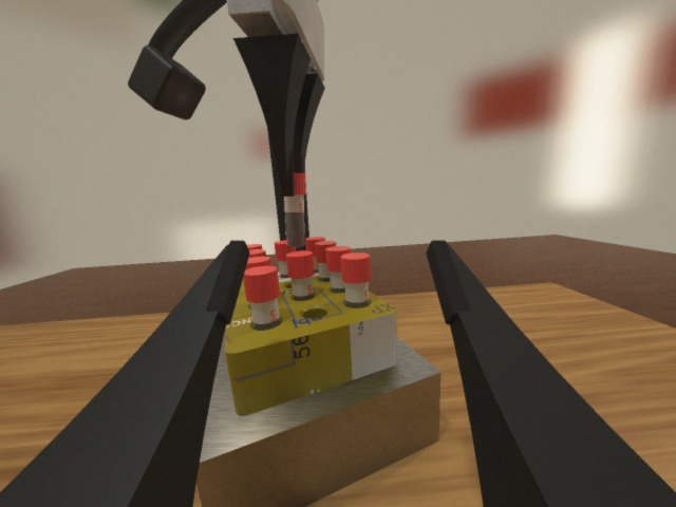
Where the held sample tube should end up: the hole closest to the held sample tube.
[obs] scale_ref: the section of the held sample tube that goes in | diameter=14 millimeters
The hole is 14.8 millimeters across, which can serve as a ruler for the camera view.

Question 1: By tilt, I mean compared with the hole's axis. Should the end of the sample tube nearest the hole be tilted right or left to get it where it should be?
right
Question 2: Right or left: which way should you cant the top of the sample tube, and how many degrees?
Left, 3 degrees
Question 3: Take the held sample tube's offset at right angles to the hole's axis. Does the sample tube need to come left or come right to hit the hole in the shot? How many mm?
Left, 4 mm
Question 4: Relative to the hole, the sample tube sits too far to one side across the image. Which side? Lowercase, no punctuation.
right
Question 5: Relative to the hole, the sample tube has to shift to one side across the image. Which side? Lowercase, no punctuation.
left
